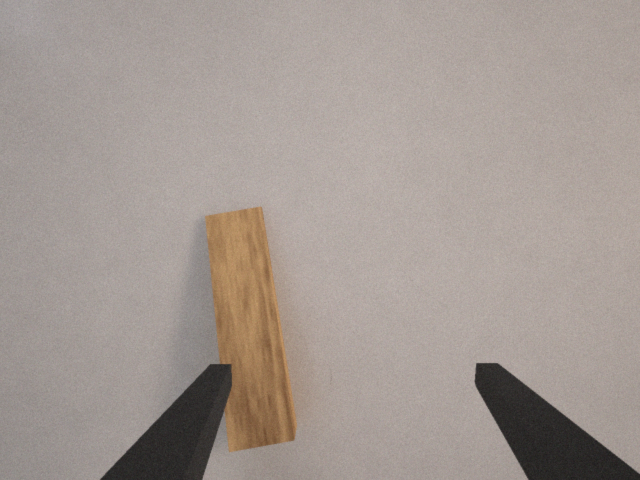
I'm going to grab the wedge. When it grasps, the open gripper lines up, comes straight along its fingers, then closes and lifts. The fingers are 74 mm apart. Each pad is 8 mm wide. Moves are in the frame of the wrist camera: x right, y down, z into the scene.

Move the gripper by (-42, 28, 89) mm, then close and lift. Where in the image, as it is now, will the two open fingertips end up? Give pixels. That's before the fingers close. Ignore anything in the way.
(180, 377) and (329, 377)

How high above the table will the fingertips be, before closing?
9 mm

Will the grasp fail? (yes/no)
no
